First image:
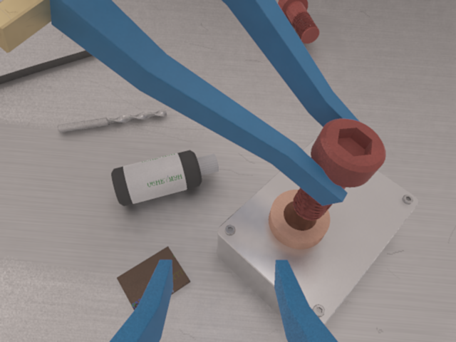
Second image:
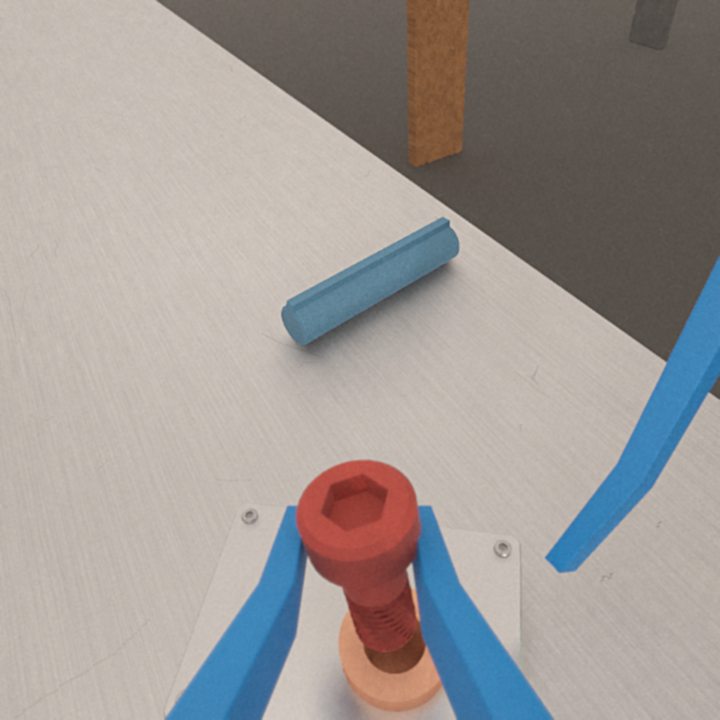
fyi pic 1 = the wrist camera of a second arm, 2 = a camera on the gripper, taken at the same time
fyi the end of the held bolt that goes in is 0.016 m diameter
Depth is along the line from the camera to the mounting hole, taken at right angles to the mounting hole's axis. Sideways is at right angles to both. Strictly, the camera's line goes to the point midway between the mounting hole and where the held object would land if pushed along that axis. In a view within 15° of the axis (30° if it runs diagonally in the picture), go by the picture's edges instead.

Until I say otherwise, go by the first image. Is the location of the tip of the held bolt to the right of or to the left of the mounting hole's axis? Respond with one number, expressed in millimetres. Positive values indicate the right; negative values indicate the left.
+1.6
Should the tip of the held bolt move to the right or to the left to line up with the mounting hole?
Left
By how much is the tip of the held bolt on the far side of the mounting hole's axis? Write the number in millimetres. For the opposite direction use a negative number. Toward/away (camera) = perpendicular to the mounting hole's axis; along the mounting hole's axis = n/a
+1.7
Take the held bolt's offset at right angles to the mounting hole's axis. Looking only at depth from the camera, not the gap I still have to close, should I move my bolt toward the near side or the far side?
Toward the near side.
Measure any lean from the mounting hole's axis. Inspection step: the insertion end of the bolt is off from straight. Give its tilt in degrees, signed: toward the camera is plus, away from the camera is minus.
4°
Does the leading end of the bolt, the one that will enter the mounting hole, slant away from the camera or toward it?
toward
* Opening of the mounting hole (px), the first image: x=300, y=215
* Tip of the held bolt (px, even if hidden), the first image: x=308, y=206
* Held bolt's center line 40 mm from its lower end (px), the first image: x=344, y=156
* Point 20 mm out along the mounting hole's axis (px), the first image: x=309, y=195
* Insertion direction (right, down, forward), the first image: [-0.03, 0.54, 0.84]
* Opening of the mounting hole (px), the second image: x=394, y=640
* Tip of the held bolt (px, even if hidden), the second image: x=385, y=621
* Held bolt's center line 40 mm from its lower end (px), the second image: x=361, y=527
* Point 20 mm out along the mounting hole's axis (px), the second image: x=391, y=607
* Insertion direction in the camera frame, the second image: [0.07, 0.71, 0.70]
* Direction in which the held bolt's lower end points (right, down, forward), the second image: [0.16, 0.76, 0.63]
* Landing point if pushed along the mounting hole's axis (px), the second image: x=387, y=634
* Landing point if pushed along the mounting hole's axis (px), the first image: x=304, y=213
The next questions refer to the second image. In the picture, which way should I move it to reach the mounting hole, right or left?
right
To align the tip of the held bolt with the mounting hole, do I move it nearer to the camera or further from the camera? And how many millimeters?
Nearer, 1.5 mm
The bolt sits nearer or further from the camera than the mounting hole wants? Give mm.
Further, 1.5 mm.
